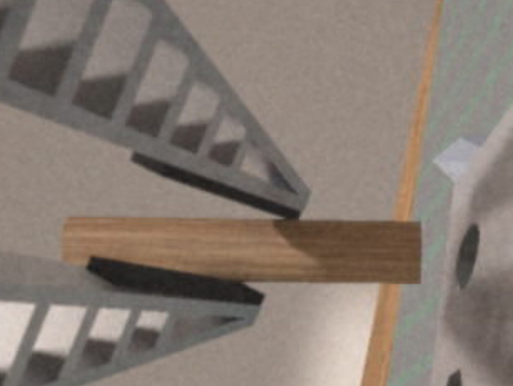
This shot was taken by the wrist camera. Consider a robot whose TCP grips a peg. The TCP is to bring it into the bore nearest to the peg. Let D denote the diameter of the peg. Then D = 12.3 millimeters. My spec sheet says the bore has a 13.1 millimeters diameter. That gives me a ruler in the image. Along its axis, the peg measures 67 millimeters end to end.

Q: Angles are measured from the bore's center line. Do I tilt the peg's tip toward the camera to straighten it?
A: No.
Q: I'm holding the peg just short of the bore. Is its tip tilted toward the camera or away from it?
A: Toward the camera.
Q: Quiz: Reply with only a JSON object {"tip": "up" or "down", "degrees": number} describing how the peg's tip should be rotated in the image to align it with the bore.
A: {"tip": "down", "degrees": 12}
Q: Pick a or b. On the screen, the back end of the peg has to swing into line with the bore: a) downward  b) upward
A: b
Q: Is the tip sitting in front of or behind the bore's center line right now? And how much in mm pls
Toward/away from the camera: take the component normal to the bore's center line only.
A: Behind, 2.0 mm
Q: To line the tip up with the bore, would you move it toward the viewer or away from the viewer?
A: Toward
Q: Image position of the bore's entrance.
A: [466, 256]
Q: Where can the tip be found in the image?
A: [420, 252]
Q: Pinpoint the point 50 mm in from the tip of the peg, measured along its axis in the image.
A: [161, 249]
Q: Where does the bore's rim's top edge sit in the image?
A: [474, 224]
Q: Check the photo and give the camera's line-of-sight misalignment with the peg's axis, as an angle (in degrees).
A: 88°
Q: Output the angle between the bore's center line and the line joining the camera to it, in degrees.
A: 75°
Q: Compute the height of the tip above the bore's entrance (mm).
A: 8.9 mm
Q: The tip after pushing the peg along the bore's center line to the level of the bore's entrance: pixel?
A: [462, 262]
